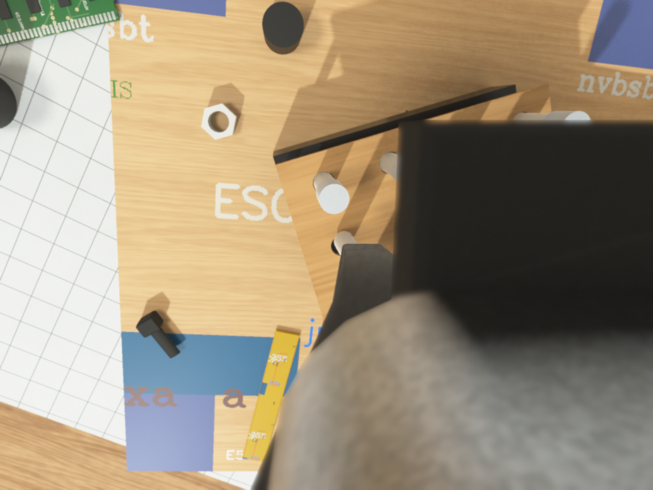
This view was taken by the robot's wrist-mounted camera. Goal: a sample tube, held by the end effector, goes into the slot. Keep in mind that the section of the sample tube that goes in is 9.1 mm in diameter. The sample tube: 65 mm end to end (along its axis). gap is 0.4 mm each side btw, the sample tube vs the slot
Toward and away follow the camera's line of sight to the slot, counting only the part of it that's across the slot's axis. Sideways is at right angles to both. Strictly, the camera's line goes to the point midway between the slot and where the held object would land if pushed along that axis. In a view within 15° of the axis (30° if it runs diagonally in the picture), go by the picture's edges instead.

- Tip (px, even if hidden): [343, 240]
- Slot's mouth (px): [341, 245]
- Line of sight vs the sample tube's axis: 17°
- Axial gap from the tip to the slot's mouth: 2.4 mm
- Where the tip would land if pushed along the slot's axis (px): [342, 238]
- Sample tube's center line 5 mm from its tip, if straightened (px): [345, 243]
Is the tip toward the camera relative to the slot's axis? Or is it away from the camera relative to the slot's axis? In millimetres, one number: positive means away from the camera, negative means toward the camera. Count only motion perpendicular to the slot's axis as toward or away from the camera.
-2.7
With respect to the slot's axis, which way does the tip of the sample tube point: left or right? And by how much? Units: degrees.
2° left
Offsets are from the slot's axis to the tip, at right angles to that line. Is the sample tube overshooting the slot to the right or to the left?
right
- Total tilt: 3°
